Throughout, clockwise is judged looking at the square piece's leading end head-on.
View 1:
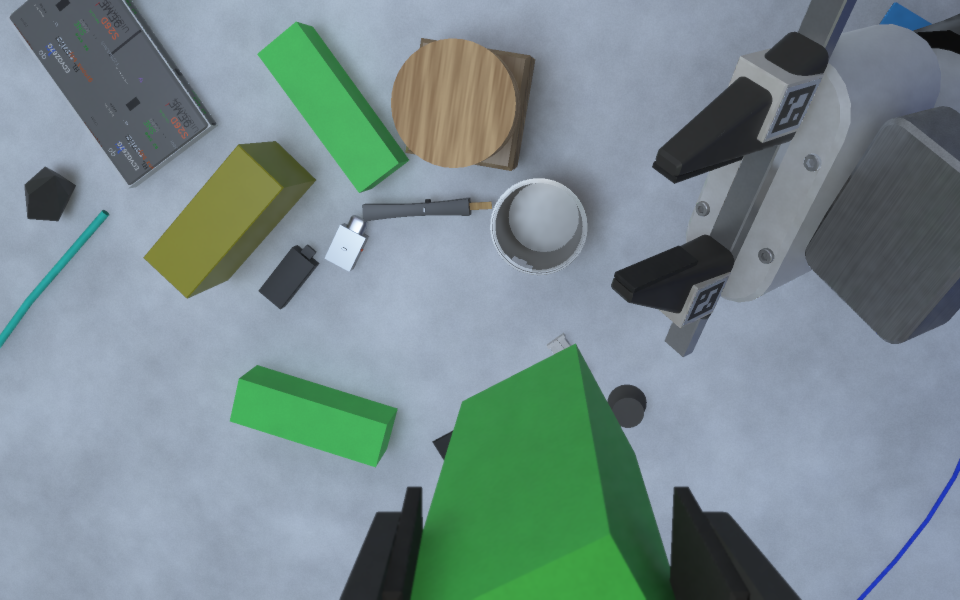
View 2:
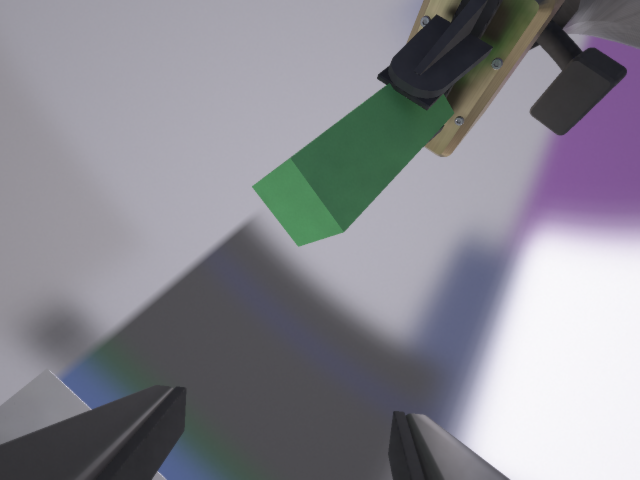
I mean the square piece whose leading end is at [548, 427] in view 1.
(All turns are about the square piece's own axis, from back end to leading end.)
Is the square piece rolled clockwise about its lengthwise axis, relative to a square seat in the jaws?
Yes

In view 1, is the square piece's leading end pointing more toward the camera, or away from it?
Away
